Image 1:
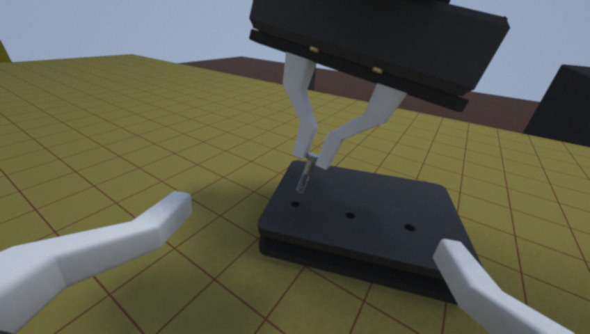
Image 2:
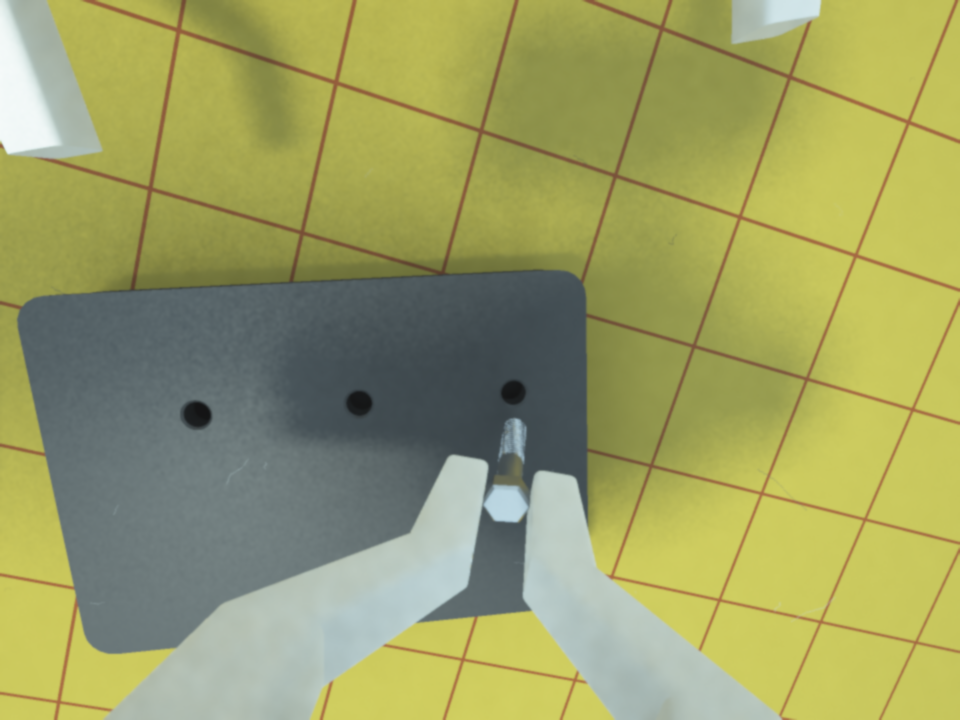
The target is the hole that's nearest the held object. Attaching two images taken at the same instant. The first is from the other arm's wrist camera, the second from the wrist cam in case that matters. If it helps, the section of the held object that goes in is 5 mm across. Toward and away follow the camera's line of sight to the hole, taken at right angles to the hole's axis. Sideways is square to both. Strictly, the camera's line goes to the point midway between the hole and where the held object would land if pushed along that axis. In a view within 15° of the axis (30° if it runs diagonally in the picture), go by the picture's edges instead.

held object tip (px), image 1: (299,191)
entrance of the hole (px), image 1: (295,203)
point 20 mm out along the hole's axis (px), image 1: (297,178)
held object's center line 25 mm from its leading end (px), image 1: (312,157)
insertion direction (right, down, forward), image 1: [-0.05, 0.86, 0.52]
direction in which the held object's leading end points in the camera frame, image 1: [-0.31, 0.88, 0.36]
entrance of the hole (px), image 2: (513,393)
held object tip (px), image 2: (514,427)
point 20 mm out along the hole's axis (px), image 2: (530,418)
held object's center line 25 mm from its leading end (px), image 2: (506,499)
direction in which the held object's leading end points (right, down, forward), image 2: [0.13, -0.40, 0.91]
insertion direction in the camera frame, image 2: [-0.09, -0.18, 0.98]
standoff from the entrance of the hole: 5.9 mm
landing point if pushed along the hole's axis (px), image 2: (510,419)
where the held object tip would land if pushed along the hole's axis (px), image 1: (299,198)
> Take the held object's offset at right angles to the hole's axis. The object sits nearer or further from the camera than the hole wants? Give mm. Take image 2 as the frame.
Further, 5.1 mm.
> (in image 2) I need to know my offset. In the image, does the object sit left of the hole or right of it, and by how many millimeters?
Left of it, 3.8 mm
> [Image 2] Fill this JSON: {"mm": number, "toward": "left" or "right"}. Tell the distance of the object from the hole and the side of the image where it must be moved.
{"mm": 3.8, "toward": "right"}
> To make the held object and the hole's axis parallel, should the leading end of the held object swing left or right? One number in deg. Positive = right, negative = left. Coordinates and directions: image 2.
-17
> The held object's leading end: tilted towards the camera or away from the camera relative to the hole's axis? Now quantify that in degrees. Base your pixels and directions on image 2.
towards, 5°
